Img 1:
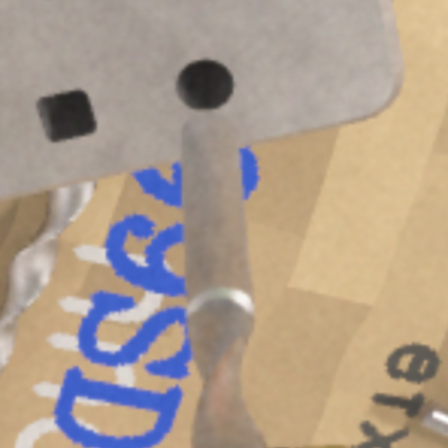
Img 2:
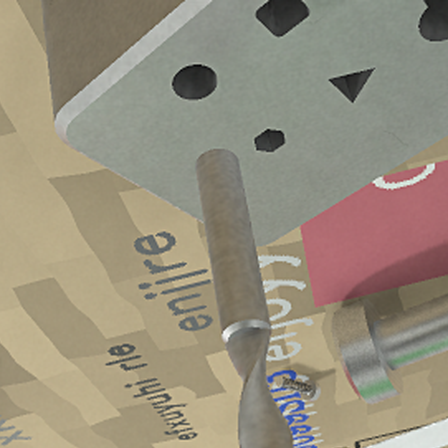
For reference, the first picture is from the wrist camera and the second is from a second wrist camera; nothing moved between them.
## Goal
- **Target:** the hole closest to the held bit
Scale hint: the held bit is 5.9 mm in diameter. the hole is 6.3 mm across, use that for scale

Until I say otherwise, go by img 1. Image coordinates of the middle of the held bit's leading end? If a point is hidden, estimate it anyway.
(208,133)
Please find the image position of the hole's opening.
(205,85)
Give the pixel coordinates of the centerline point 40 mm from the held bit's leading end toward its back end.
(227,420)
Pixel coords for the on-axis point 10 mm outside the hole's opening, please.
(208,130)
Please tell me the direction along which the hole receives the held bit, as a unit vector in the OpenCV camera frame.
[-0.10, -0.48, 0.87]
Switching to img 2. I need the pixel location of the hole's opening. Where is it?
(195,82)
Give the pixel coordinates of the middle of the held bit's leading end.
(216,162)
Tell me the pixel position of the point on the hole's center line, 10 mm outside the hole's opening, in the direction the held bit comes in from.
(206,138)
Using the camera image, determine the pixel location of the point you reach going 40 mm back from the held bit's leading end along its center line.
(264,430)
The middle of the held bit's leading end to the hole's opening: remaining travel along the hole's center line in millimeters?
13 mm
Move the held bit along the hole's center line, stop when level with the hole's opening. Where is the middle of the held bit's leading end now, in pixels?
(200,88)
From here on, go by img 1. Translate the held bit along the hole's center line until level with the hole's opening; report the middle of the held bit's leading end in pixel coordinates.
(203,74)
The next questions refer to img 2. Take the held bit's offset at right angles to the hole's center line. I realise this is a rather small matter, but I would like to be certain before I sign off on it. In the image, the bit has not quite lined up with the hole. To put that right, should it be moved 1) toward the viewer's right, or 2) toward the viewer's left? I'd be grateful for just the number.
2
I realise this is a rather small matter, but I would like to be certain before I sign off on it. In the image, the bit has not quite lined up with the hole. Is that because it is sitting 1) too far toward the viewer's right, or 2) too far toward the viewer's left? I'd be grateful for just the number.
1
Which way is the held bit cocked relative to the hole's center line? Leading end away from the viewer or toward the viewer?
away
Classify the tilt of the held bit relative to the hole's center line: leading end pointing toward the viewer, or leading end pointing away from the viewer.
away
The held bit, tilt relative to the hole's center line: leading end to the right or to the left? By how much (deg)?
right, 2 deg
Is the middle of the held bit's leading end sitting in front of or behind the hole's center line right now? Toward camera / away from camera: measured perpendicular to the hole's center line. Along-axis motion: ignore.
behind
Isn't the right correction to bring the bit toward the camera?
Yes
